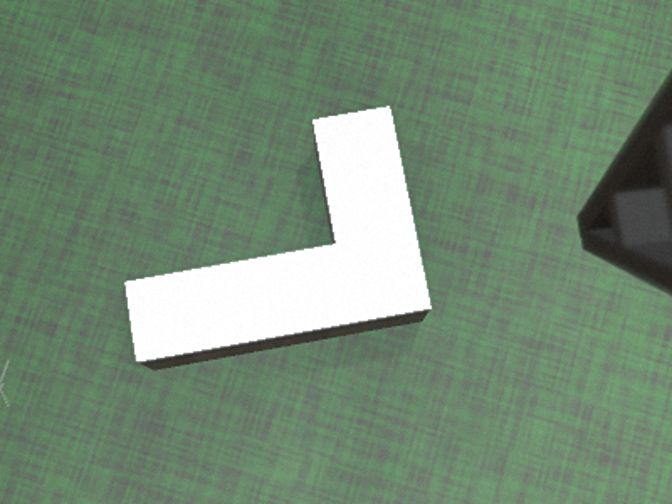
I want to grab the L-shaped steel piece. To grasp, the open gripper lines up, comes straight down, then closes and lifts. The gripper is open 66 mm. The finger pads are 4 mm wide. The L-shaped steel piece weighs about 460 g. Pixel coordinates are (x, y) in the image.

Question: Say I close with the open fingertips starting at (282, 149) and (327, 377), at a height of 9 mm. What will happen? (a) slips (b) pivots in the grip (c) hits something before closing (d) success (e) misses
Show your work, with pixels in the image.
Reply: Way in: clear.
The fingers overlap it by 16 mm from their tips.
Width at the pads: 20 mm
Once gripped, the pads press on it head-on.
Weight: about 460 g
Center of mass: (306, 266), 8 mm horizontally from the middle of where it's gripped
The pads can hold that.
Answer: d
